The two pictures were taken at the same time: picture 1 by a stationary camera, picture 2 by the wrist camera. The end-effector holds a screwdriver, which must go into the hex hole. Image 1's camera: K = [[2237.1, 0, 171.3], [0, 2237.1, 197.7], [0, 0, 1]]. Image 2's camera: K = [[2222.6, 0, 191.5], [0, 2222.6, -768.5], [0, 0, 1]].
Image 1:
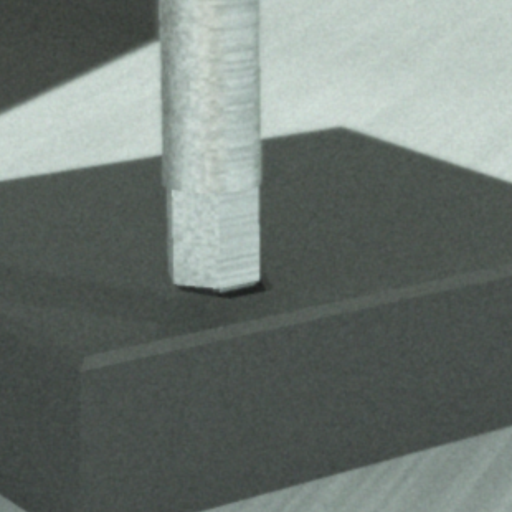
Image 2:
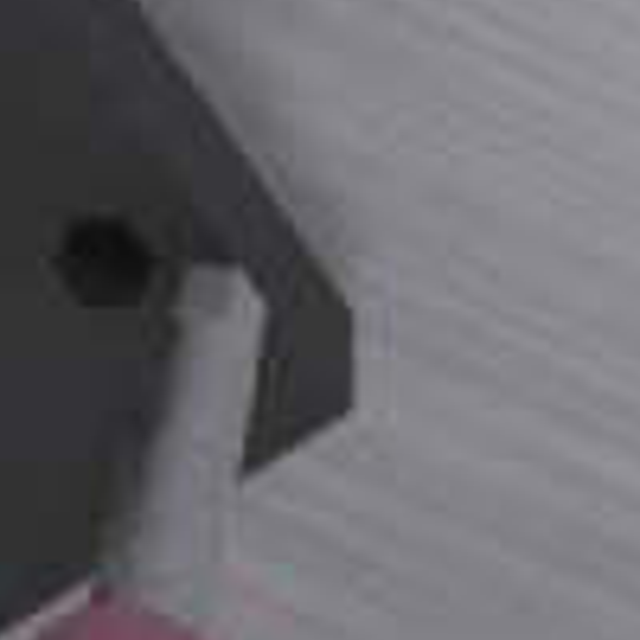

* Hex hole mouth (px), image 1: [222, 281]
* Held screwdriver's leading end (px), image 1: [213, 281]
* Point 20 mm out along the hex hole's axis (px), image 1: [228, 94]
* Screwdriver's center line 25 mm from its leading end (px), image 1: [209, 30]
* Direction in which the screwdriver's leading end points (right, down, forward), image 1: [0.02, 0.98, 0.22]
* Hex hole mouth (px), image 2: [102, 266]
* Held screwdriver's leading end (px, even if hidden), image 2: [217, 304]
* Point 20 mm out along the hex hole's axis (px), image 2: [77, 379]
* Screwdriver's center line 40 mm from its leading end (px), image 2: [154, 589]
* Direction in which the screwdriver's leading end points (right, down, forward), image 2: [0.14, -0.09, 0.99]
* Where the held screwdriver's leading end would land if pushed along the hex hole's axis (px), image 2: [219, 284]
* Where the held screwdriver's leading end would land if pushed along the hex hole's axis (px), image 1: [212, 317]
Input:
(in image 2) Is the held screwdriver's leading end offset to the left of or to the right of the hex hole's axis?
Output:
Right
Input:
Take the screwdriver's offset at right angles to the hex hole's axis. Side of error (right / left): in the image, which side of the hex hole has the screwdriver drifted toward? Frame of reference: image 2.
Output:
Right
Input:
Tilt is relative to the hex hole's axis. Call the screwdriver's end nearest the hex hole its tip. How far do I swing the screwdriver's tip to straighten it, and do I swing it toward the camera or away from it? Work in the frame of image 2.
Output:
3°, away from the camera
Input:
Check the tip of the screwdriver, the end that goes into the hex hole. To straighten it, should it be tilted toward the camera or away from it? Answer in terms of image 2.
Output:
Away from it
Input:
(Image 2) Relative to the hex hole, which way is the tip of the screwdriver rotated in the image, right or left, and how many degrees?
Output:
Right, 3 degrees
